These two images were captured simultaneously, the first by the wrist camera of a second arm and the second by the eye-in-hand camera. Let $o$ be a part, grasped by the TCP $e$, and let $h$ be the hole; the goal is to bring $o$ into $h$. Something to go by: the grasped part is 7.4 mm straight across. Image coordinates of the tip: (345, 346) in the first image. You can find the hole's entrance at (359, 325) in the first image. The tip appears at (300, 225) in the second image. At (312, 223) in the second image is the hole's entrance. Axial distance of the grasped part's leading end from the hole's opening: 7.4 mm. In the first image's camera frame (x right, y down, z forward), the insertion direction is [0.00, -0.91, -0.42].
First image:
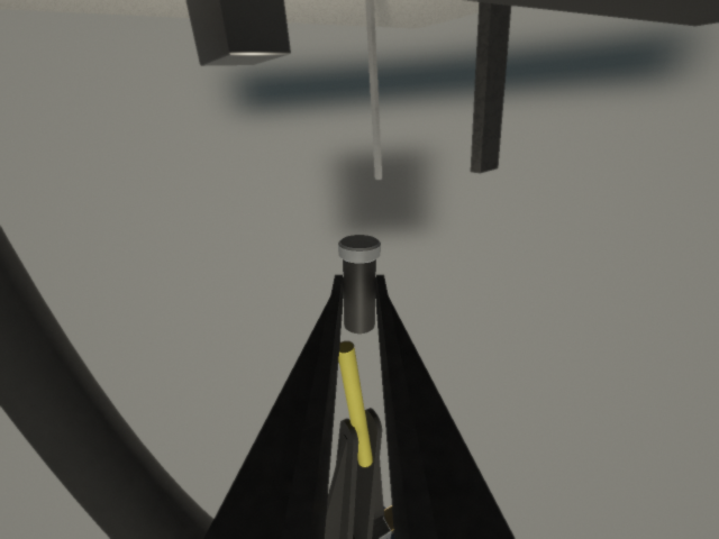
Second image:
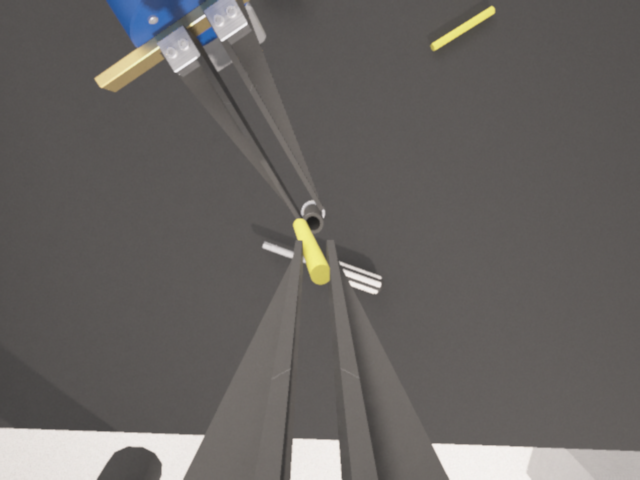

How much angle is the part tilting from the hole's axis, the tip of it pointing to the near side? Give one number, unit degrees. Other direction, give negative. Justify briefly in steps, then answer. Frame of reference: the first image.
Tip at (345, 346)
50 mm back along its center line: (359, 428)
If it were straight, that would be at (347, 435)
The difference has a component of 6.3 px to the far side
At about 1.76 px/mm, that's 6.3 / 1.76 = 3.6 mm
Its tail end leans asin(3.6 / 50) = 4° that way, so its tip points to the near side
=> 4

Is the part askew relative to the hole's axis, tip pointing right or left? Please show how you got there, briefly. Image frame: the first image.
Tip at (345, 346)
50 mm back along its center line: (359, 428)
If it were straight, that would be at (347, 435)
The difference has a component of 12.8 px right
At about 2.15 px/mm, that's 12.8 / 2.15 = 6.0 mm
Its tail end leans asin(6.0 / 50) = 7° that way, so its tip points left
=> Left

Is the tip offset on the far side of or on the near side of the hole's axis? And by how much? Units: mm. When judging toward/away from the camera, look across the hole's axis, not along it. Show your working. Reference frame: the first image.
The first image: tip at (345, 346), hole at (359, 325)
The second image: tip at (300, 225), hole at (312, 223)
Let g be the gap along the axis, d the offset away from the first image's camera, and s the offset to the right in the first image
s ≈ -5.8 mm
In the first image it looks 8.5 mm out along the axis: 0.83 g - 0.55 d - 0.01 s = 8.5
In the second image it looks 1.2 mm out along the axis: 0.22 g + 0.84 d - 0.49 s = 1.2
Solving: g = 7.6 mm, d = -3.9 mm
=> Near side, 3.9 mm
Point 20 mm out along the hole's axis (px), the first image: (359, 364)
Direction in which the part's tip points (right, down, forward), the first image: [-0.12, -0.86, -0.49]
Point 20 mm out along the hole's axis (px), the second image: (312, 231)
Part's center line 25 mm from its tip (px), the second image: (305, 237)
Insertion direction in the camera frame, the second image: [-0.02, -0.27, 0.96]
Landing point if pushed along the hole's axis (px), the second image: (300, 222)
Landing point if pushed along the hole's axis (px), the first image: (344, 331)
